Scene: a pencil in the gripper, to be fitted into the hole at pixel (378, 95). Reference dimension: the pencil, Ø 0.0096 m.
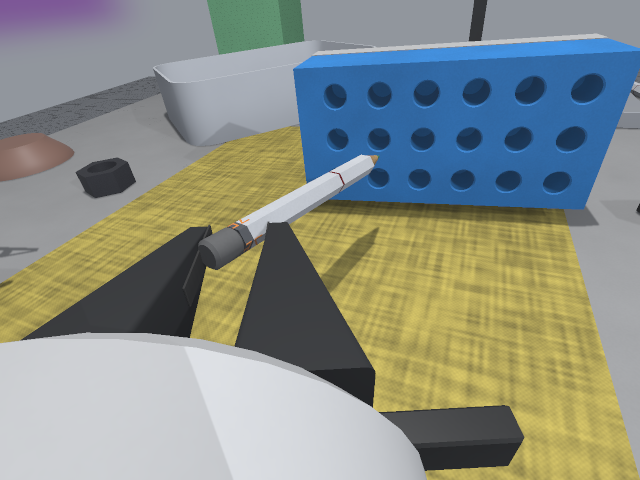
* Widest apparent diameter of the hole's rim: 25 px
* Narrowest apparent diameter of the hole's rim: 23 px

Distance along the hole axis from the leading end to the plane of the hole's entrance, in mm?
Can't tell exactly from nearly end-on: roughly 0 to 19 mm. A look from the side would help.

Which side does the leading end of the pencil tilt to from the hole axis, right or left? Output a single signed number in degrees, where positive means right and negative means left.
21

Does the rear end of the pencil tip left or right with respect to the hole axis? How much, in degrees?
Left, 21°
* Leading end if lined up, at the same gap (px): (376, 102)
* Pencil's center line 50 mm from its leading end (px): (322, 189)
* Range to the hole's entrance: 18.6 cm
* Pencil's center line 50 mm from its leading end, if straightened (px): (365, 206)
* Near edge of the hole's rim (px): (382, 83)
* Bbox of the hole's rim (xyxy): [367, 83, 390, 107]

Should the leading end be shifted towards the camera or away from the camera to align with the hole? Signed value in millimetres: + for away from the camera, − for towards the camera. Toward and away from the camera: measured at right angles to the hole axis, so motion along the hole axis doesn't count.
-23.9

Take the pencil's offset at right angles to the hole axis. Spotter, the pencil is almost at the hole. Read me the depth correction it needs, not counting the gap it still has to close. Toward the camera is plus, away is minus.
+23.9 mm
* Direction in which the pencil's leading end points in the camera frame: [0.57, -0.43, 0.70]
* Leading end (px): (378, 156)
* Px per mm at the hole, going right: 2.1
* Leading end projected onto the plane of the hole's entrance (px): (381, 146)
